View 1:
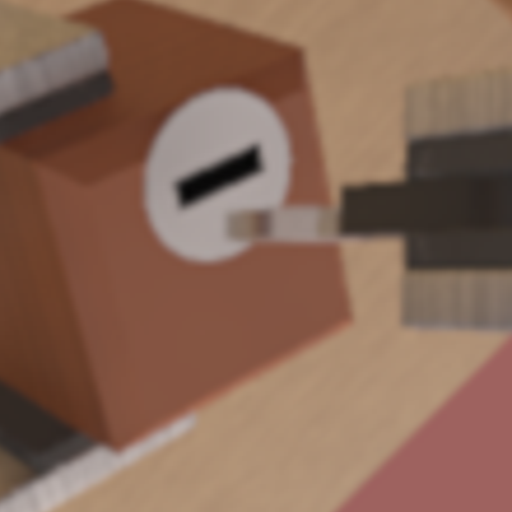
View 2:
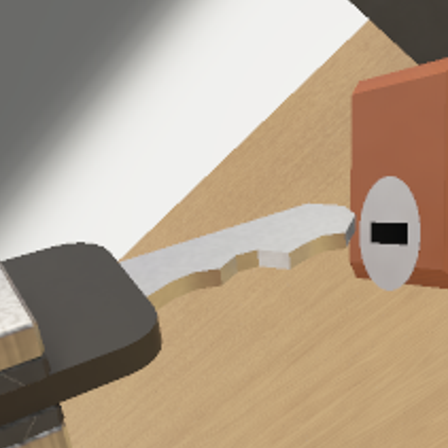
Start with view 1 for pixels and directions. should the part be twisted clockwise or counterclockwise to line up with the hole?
counterclockwise
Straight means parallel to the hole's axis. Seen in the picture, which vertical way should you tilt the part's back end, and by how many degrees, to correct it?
Down, 13°
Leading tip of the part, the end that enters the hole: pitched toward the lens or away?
Away
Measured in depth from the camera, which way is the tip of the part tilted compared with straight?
Away from the camera
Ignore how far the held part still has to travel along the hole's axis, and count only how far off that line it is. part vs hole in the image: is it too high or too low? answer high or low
low
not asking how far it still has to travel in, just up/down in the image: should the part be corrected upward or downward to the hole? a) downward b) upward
b
